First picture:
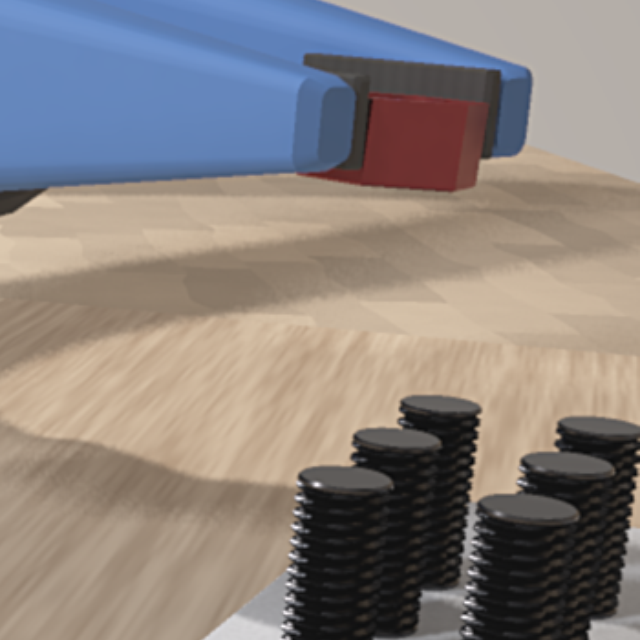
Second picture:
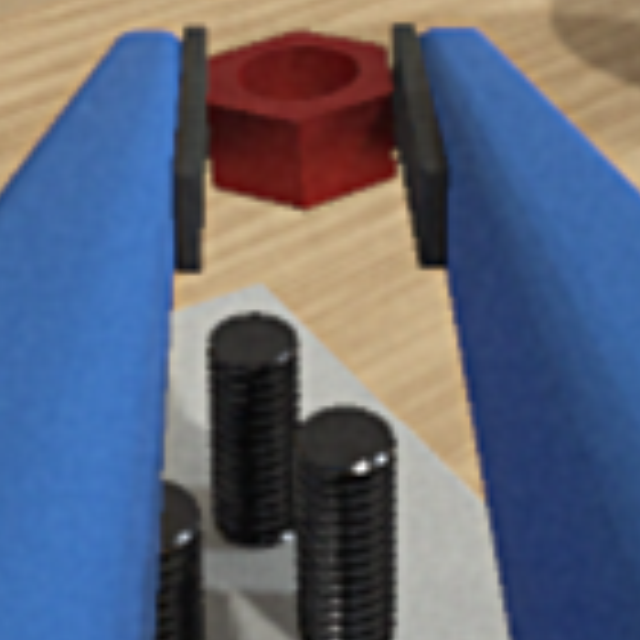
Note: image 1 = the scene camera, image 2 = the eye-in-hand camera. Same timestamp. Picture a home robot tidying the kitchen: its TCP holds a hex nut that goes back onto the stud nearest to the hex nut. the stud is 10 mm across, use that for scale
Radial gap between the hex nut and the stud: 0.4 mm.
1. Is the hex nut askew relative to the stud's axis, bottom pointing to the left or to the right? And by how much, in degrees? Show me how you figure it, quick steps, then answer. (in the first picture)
Bottom at x=384, y=181
10 mm back along its center line: x=399, y=81
If it were straight, that would be at x=396, y=81
The difference has a component of 3.7 px to the right
At about 10.38 px/mm, that's 3.7 / 10.38 = 0.4 mm
Its rear end leans asin(0.4 / 10) = 2° that way, so its bottom points to the left
Answer: Left, 2 degrees

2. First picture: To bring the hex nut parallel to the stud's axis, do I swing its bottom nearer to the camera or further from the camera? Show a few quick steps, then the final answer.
If it were straight, the hex nut would be seen about 84° from end-on
It's seen about 86° from end-on
Its rear end leans 86 - 84 = 2° further from the camera, so its bottom points nearer to the camera
Answer: Further

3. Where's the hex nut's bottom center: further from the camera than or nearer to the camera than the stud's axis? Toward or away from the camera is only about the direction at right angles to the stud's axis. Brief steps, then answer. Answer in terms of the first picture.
The first picture: bottom at x=384, y=181, stud at x=345, y=476
The second picture: bottom at x=304, y=160, stud at x=345, y=434
Let g be the gap along the axis, d the offset away from the first picture's camera, and s the offset to the right in the first picture
s ≈ 0.7 mm
In the first picture it looks 30.3 mm out along the axis: 0.97 g + 0.25 d = 30.3
In the second picture it looks -3.4 mm across the axis (right is positive): -0.7 d - 0.71 s = -3.4
Solving: g = 30.2 mm, d = 4.1 mm
Answer: Further

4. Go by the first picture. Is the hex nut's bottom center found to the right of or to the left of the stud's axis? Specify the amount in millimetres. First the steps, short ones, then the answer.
Bottom at x=384, y=181, stud at x=345, y=476
Gap along the axis ≈ 30.3 mm
Pushed straight on, it lands at x=352, y=467
Its miss has a component of 6.8 px to the right
Scale that way ≈ 9.89 px/mm
Offset = 6.8 / 9.89 = 0.7 mm
Answer: Right, 0.7 mm
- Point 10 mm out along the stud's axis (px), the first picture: x=355, y=383
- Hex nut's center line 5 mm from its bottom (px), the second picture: x=300, y=108
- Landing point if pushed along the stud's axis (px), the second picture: x=308, y=452
